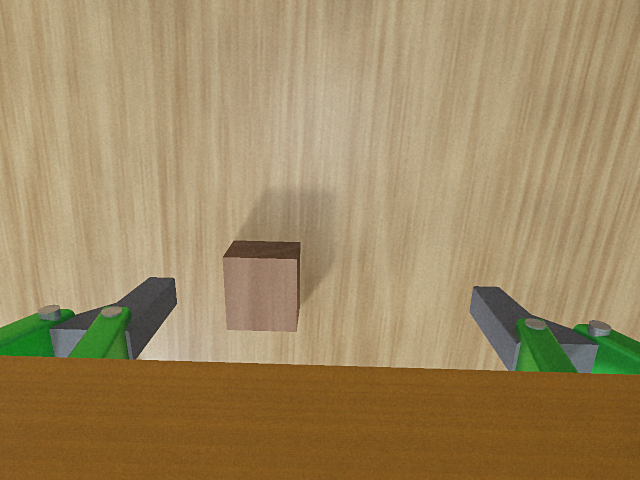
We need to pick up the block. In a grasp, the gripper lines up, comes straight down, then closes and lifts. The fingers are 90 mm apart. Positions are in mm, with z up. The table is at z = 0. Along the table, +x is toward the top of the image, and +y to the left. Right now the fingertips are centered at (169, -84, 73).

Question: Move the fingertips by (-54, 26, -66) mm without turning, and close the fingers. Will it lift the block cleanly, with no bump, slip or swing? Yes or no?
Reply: No

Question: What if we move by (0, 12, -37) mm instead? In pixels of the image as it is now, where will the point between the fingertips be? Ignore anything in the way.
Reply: (294, 253)

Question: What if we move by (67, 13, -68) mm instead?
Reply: (294, 73)

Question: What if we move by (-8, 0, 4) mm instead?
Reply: (322, 325)
